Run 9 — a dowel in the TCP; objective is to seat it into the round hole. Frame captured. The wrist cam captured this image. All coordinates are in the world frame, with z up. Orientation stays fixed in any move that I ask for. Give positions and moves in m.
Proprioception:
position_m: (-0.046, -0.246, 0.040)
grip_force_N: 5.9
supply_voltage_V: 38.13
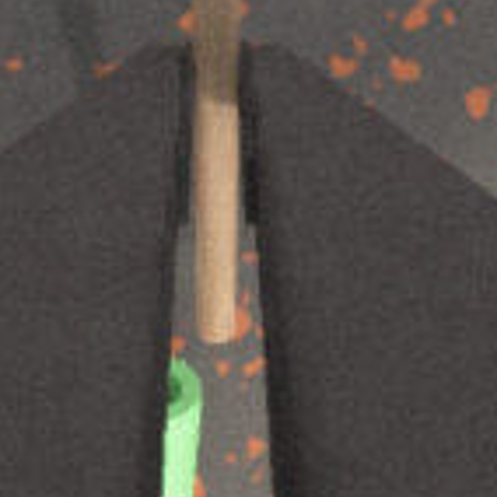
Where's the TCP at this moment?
(-0.046, -0.246, 0.040)

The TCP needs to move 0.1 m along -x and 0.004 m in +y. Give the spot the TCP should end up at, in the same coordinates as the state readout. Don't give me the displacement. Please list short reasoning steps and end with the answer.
Now at (-0.046, -0.246, 0.040)
Move by (-0.100, 0.004, 0.000)
x: -0.046 - 0.100 = -0.146
y: -0.246 + 0.004 = -0.242
z: 0.040 + 0.000 = 0.040
Answer: (-0.146, -0.242, 0.040)
